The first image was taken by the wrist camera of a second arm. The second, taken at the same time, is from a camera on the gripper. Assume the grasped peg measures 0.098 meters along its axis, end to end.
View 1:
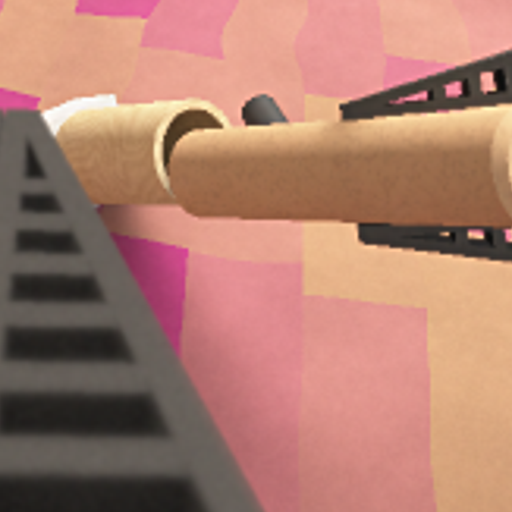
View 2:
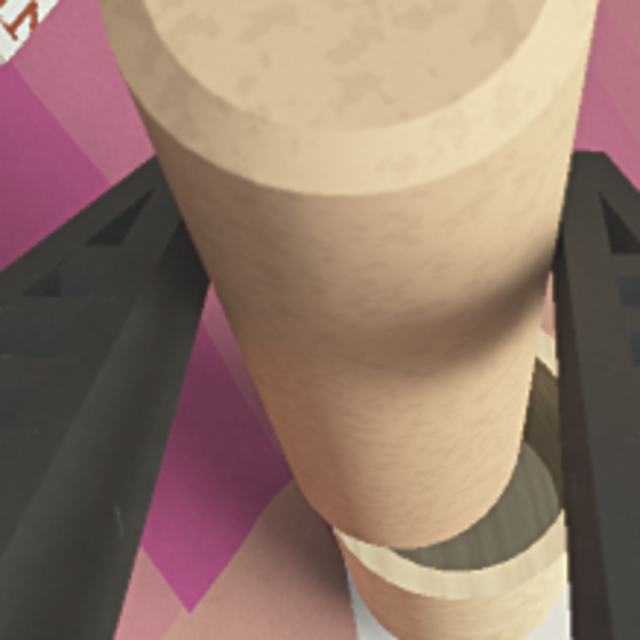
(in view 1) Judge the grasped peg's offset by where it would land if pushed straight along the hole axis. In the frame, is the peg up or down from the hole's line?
It's down from the line in the frame.

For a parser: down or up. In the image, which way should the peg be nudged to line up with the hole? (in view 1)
up

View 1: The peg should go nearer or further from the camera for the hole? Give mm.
Further, 1 mm.

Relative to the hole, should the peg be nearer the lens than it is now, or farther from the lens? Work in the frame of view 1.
Farther
